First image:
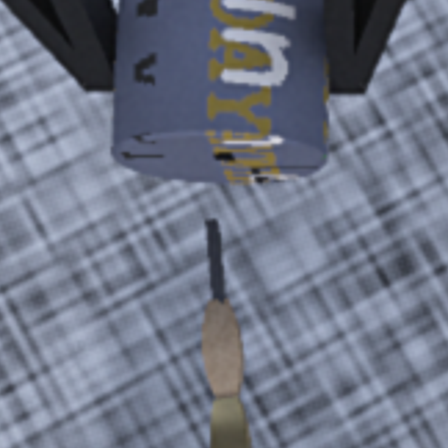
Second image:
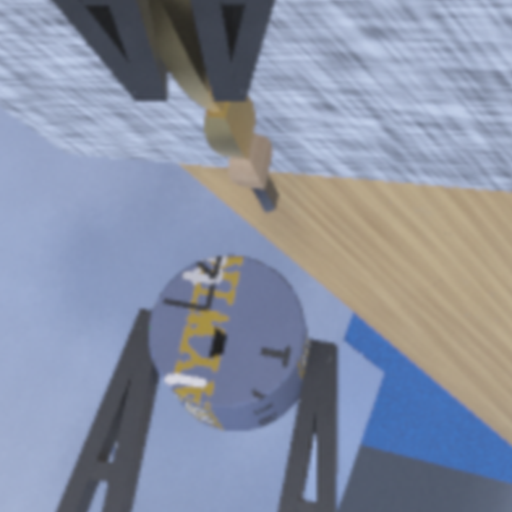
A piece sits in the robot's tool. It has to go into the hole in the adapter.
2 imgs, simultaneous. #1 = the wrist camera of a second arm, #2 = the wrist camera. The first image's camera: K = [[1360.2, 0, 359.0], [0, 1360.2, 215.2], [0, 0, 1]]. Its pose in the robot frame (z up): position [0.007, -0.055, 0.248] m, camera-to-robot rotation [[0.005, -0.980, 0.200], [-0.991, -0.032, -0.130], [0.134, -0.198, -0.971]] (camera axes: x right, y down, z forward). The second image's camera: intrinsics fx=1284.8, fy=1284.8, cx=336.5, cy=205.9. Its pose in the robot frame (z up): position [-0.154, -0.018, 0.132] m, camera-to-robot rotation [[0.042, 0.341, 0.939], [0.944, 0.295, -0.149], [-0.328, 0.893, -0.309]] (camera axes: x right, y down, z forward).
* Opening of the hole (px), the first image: (223, 156)
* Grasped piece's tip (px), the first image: (212, 221)
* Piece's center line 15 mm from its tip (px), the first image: (221, 333)
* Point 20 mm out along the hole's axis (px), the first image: (218, 329)
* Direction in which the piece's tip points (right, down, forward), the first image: [-0.11, -0.97, 0.19]
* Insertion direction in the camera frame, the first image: [0.01, -0.98, 0.19]
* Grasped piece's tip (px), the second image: (273, 201)
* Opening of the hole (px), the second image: (218, 343)
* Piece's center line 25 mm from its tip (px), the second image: (239, 139)
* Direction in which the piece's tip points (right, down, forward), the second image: [0.15, 0.36, 0.92]
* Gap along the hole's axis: 3.0 mm
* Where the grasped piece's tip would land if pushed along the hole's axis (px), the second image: (274, 208)
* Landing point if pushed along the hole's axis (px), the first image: (212, 199)

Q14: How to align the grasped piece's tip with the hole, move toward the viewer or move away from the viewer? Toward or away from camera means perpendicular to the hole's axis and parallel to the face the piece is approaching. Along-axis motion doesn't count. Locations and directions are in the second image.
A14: Toward

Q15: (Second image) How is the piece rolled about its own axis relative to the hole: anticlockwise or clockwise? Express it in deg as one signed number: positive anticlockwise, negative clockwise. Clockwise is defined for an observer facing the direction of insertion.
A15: -1

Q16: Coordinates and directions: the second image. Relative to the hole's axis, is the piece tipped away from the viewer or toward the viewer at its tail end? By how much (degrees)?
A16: 3 degrees away

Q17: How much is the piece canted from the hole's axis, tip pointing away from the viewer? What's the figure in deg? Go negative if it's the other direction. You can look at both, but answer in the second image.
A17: -3

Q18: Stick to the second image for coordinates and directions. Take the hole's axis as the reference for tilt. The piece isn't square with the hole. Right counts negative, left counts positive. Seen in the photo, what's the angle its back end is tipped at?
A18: 6°

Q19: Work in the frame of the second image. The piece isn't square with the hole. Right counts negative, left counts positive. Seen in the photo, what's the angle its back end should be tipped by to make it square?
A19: -6°

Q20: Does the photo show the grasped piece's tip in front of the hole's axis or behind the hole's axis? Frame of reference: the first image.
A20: Behind
